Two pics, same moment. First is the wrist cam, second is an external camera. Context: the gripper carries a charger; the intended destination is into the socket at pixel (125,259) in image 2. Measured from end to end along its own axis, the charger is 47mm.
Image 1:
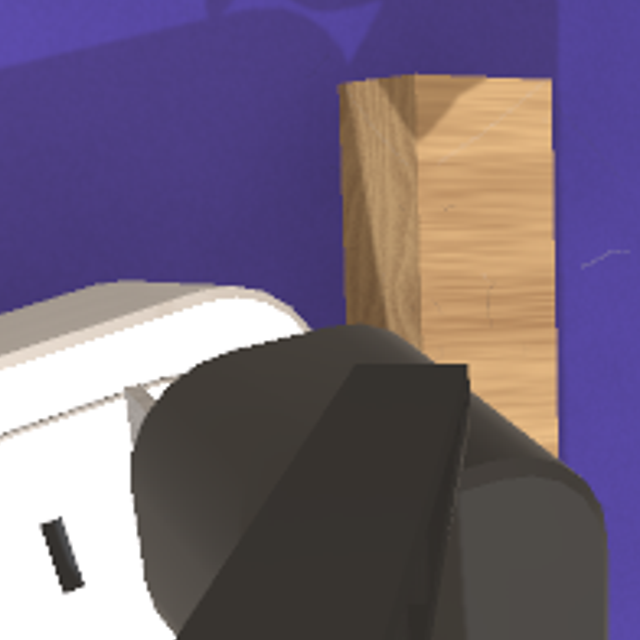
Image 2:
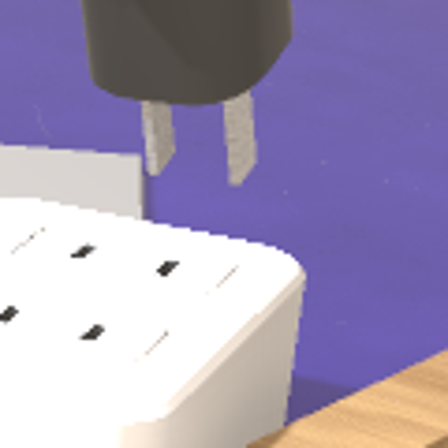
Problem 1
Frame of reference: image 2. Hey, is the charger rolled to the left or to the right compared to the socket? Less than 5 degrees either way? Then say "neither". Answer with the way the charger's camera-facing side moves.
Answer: neither

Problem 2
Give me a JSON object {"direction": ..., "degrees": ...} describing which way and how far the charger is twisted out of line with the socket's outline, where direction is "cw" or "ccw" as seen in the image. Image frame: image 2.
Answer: {"direction": "cw", "degrees": 4}

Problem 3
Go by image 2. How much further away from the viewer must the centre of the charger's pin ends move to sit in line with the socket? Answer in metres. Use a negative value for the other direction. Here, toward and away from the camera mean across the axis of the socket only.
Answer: -0.009

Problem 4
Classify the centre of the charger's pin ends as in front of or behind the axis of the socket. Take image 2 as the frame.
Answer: behind

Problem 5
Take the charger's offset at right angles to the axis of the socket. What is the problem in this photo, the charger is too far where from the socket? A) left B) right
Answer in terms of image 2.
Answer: B

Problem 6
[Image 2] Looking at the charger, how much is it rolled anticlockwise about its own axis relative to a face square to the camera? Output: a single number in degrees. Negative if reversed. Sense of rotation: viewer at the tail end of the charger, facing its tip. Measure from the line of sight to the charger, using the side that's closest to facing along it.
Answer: -25

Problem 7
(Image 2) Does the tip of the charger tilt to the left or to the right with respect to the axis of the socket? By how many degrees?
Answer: 11 degrees right

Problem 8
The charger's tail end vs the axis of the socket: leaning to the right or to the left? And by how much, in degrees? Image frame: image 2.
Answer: 11 degrees left

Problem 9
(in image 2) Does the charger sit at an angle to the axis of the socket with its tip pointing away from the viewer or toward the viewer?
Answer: away

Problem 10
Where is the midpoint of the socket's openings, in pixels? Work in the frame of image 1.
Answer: (127, 530)

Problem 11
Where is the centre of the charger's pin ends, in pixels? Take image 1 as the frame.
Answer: (205, 398)

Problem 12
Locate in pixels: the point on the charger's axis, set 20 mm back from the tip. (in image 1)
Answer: (299, 492)

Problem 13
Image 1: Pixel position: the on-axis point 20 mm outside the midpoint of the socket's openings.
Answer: (218, 558)

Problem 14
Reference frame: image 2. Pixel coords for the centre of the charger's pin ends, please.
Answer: (202, 170)

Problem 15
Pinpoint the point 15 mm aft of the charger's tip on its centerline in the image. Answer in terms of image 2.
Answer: (193, 77)

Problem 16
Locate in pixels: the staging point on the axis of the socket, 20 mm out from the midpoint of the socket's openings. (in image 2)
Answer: (141, 122)

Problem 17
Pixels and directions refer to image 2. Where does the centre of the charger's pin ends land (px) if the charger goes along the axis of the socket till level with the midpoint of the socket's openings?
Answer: (193, 245)

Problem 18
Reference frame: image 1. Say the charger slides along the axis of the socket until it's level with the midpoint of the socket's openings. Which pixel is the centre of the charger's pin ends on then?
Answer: (154, 390)
